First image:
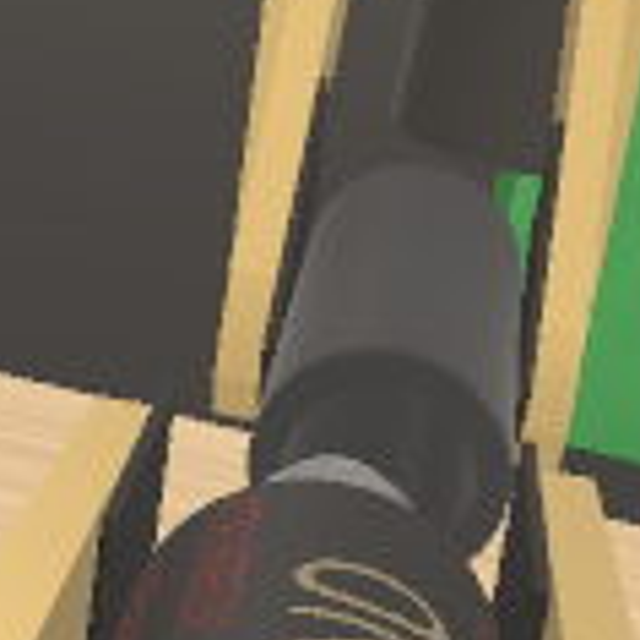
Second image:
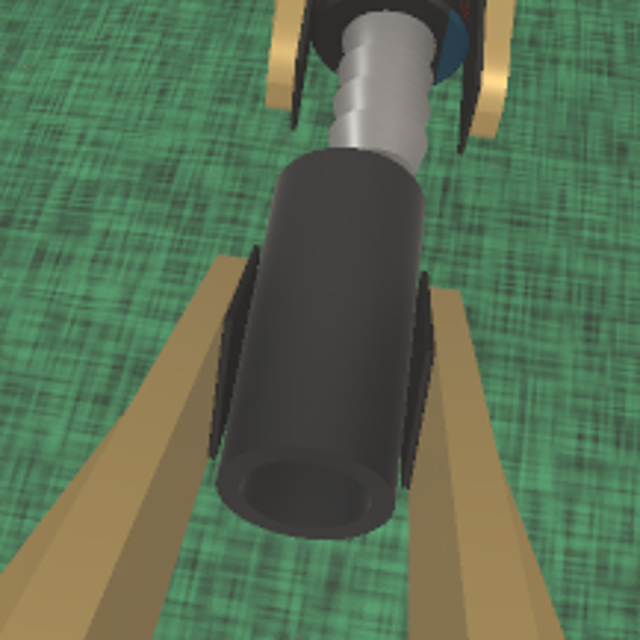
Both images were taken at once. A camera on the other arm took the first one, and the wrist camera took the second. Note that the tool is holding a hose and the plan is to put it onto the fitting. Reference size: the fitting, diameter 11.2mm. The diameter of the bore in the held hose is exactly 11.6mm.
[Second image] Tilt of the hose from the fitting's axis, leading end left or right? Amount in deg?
1 degree right
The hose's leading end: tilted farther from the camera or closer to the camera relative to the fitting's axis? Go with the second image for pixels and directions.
Farther
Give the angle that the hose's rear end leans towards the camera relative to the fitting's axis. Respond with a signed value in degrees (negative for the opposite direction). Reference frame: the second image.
8
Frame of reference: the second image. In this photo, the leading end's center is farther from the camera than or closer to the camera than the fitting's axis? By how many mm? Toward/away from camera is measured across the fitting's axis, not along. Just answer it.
2 mm closer
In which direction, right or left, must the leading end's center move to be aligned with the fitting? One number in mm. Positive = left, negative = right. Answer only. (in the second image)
-2
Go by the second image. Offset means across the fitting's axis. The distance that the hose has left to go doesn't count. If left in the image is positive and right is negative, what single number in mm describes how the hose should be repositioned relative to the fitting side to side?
-2 mm
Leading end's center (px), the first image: (379, 474)
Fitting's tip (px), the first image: (330, 529)
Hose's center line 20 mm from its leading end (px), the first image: (400, 349)
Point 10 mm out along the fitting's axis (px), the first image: (339, 477)
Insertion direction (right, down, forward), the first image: [-0.05, 0.33, -0.94]
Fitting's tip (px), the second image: (374, 173)
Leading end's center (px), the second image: (349, 199)
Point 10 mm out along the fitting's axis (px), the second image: (365, 248)
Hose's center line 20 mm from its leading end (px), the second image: (327, 349)
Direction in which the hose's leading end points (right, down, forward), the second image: [0.12, -0.78, 0.61]
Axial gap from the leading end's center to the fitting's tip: 6 mm
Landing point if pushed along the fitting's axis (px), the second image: (355, 159)
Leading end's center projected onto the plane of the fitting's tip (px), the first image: (376, 503)
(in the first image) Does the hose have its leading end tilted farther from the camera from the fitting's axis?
Yes
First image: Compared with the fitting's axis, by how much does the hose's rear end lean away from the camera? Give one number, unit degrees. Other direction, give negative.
-8
